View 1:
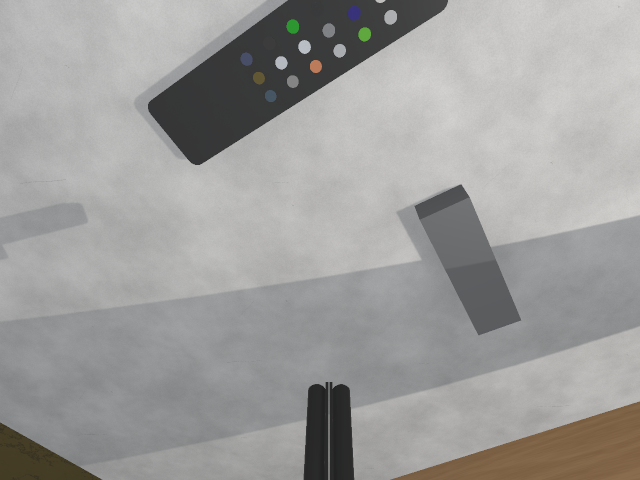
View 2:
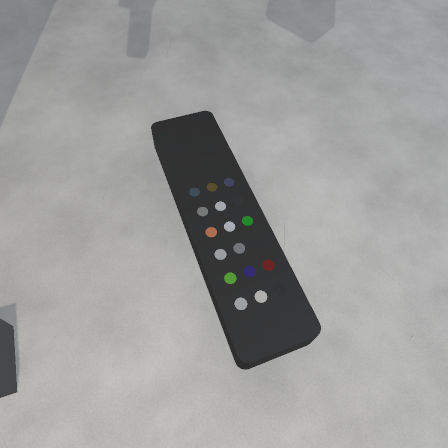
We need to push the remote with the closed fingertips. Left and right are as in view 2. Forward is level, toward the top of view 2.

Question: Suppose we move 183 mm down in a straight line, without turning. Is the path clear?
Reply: Yes
